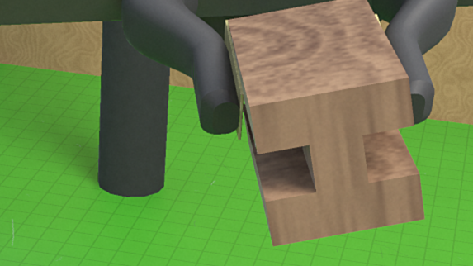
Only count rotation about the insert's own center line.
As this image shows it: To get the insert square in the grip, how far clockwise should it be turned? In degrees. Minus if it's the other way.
9
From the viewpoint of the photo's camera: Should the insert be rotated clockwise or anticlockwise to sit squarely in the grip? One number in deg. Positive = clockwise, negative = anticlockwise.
9
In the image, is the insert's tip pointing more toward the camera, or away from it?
Toward
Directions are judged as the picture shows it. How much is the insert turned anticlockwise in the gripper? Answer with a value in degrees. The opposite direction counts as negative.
9
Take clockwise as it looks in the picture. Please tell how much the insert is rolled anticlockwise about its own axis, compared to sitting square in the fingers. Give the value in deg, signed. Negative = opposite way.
9
